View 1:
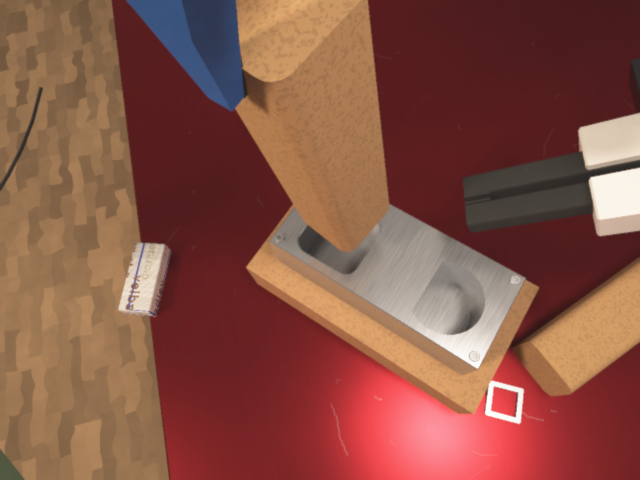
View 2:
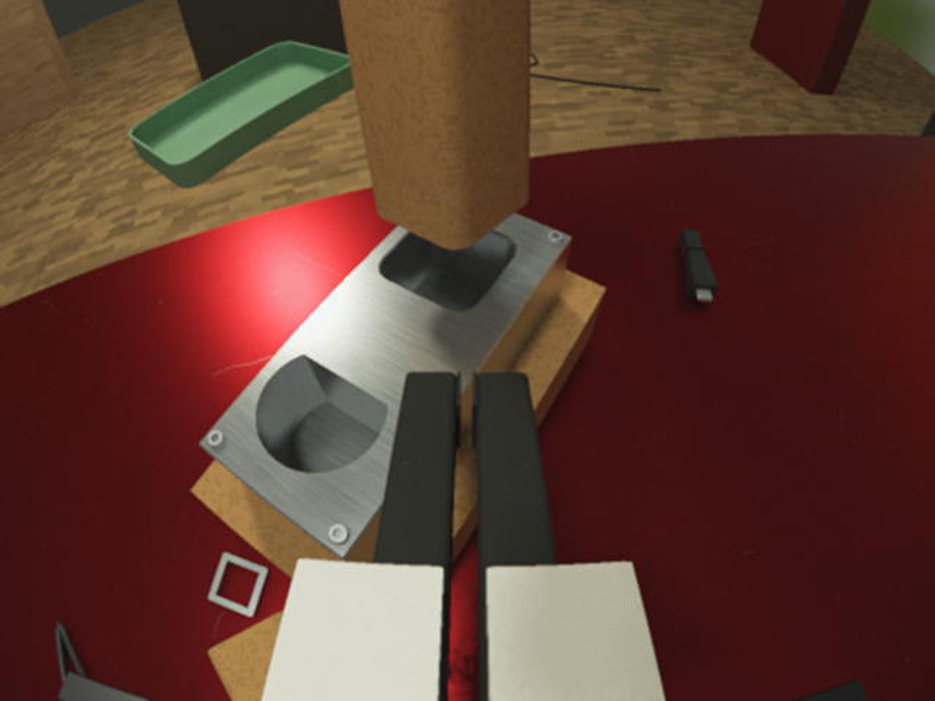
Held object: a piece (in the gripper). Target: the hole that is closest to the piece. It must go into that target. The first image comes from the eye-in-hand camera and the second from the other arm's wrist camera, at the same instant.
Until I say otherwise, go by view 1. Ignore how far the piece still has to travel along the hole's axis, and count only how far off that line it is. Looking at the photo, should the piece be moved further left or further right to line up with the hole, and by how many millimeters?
Further left, 4.3 mm

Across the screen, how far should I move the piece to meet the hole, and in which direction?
4.3 mm to the left

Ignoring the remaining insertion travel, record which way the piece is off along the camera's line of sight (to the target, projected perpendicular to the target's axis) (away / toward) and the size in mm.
Away, 2.5 mm

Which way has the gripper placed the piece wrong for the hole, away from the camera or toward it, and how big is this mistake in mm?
Away from the camera, 2.5 mm.

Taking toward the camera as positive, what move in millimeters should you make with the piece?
2.5 mm

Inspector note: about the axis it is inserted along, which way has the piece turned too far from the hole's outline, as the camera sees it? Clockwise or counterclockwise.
clockwise

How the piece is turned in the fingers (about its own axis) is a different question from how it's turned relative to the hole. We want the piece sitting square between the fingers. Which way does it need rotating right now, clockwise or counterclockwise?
It needs rotating counterclockwise, by 10°.

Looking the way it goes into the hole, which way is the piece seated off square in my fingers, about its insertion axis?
Clockwise

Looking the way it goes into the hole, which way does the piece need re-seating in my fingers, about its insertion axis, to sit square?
Counterclockwise

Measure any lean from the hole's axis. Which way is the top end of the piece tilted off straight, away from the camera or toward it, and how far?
Toward the camera, 2 degrees

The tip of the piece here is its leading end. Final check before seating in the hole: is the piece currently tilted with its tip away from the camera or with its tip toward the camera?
It is tilted with its tip 2° away from the camera.

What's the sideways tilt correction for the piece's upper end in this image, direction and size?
Right, 7°

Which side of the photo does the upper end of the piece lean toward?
The left.
